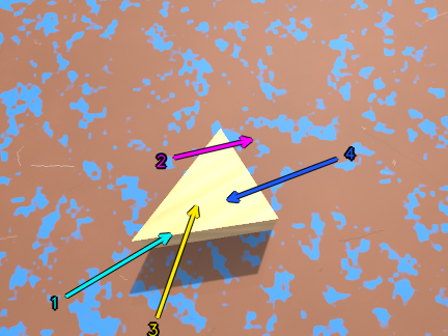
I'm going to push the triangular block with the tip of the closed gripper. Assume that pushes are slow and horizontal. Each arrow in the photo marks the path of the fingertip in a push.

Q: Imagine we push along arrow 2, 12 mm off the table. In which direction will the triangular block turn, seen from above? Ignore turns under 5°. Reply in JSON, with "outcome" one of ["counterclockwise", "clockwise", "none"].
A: {"outcome": "clockwise"}
